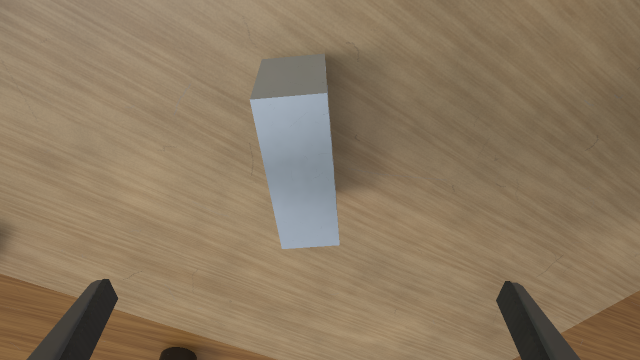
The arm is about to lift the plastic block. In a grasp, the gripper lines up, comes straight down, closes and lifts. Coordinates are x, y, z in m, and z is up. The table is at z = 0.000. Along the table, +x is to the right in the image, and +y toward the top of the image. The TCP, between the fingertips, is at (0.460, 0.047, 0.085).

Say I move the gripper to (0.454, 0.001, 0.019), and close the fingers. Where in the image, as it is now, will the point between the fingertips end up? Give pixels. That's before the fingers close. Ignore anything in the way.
(300, 234)

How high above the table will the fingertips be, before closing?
0.019 m

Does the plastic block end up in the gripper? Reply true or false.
false

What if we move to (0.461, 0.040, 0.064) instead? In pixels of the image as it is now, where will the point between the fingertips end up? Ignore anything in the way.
(315, 249)

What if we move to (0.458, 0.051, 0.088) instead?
(302, 287)
